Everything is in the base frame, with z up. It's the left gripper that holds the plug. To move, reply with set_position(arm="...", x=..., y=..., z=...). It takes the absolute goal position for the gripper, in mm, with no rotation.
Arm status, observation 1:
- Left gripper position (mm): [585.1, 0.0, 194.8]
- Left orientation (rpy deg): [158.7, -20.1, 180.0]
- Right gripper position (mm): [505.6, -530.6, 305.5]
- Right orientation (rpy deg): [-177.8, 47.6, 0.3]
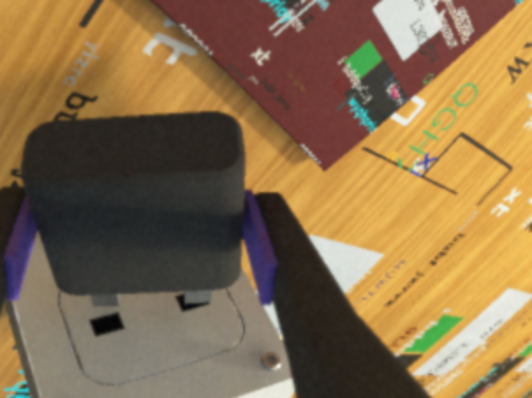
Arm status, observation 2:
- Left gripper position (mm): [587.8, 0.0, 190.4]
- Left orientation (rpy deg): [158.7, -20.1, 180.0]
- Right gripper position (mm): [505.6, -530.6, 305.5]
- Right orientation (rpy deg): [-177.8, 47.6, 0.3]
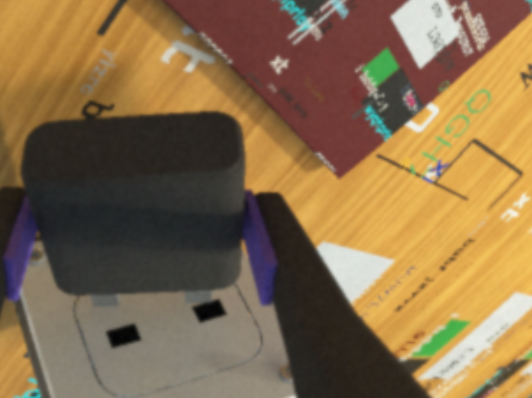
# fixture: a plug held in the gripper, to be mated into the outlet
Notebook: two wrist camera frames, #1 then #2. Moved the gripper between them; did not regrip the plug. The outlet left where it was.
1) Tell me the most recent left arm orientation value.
[158.7, -20.1, 180.0]

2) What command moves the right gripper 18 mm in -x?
set_position(arm="right", x=487.6, y=-530.6, z=305.5)

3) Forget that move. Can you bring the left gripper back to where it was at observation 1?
set_position(arm="left", x=585.1, y=0.0, z=194.8)
